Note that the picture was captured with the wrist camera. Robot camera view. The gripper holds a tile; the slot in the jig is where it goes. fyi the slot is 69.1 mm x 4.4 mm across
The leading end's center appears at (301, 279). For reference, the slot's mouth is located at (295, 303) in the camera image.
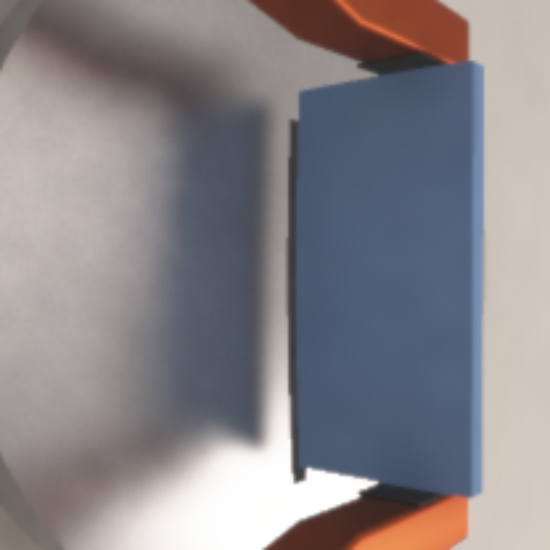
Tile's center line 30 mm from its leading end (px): (444, 279)
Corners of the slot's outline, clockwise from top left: (290, 118), (305, 122), (307, 481), (292, 485)
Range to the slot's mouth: 14.4 cm
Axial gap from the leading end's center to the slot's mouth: 0.005 m
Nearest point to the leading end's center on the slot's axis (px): (314, 303)
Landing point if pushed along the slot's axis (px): (281, 279)
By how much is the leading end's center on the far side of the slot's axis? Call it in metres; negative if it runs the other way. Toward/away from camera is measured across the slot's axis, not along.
-0.004
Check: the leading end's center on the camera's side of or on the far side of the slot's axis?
Camera's side
